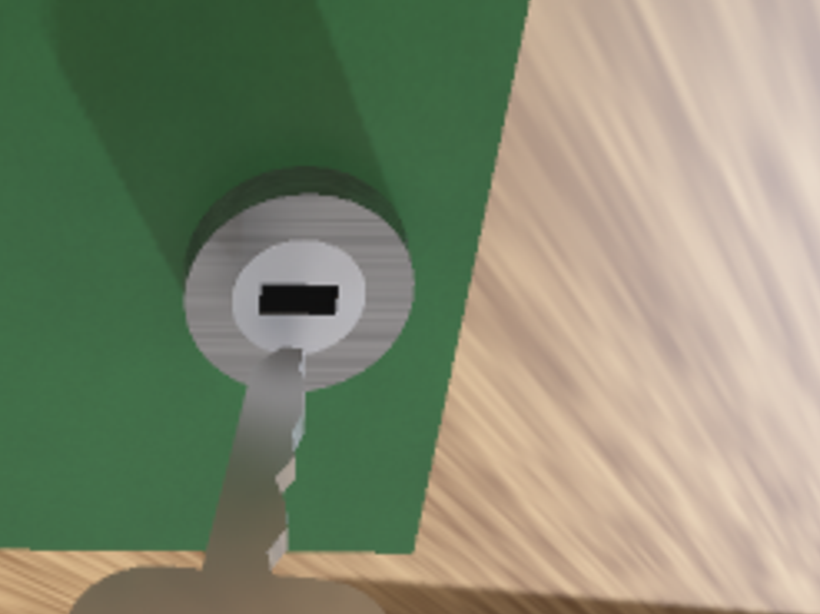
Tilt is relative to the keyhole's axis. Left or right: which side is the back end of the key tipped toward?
Left

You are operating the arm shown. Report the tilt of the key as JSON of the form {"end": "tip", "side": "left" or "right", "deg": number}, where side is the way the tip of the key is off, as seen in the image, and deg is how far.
{"end": "tip", "side": "right", "deg": 12.1}

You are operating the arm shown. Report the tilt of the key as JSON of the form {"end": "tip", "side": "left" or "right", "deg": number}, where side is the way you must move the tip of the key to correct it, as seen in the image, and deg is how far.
{"end": "tip", "side": "left", "deg": 12.1}

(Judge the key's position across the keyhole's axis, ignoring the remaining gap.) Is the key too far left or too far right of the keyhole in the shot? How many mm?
Left, 1 mm

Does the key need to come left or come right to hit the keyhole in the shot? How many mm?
Right, 1 mm

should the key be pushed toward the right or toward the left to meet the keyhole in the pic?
toward the right

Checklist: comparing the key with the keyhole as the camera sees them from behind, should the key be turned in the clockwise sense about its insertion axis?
Yes

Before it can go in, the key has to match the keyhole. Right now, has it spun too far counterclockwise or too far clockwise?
counterclockwise

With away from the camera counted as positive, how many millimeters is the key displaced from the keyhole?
5 mm

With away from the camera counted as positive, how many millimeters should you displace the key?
-5 mm

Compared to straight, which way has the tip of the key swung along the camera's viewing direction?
Toward the camera

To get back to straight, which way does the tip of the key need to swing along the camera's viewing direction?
Away from the camera
